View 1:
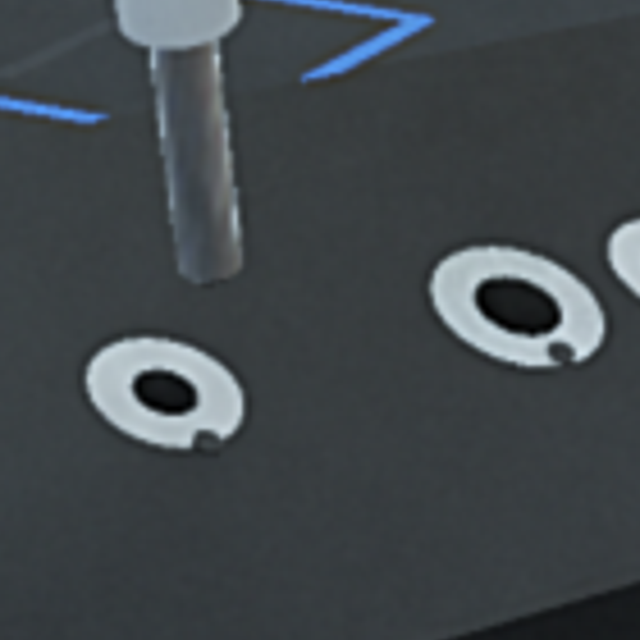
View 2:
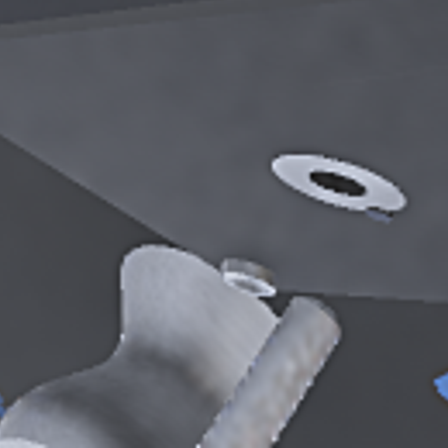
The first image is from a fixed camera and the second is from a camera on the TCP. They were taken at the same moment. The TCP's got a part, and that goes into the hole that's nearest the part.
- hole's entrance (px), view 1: [165, 392]
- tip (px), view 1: [211, 272]
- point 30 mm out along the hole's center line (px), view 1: [279, 12]
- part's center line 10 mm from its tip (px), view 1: [194, 133]
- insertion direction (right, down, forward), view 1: [-0.27, 0.70, 0.66]
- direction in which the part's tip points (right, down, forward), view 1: [0.07, 0.79, 0.62]
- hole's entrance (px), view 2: [337, 183]
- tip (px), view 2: [321, 309]
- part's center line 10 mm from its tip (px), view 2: [247, 425]
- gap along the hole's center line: 0.97 cm
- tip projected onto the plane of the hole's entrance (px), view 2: [346, 182]
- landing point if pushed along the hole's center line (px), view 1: [176, 388]
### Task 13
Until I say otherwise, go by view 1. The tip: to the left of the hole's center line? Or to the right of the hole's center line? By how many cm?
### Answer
0.06 cm right
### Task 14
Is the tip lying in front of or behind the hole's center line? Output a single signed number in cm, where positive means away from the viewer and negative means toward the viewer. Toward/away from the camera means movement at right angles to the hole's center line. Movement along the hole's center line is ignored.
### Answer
0.08
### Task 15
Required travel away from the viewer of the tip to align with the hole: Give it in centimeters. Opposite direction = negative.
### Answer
-0.08
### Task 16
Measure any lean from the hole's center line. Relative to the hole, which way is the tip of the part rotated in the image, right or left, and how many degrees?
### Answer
Right, 20 degrees
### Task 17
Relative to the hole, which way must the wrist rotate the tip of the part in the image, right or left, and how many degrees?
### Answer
Left, 20 degrees
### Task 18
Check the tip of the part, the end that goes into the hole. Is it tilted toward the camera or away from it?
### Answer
Toward the camera
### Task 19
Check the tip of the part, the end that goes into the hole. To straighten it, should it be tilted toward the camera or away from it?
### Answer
Away from it
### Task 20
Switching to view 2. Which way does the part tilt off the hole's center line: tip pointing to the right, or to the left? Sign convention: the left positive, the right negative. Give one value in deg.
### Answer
-20
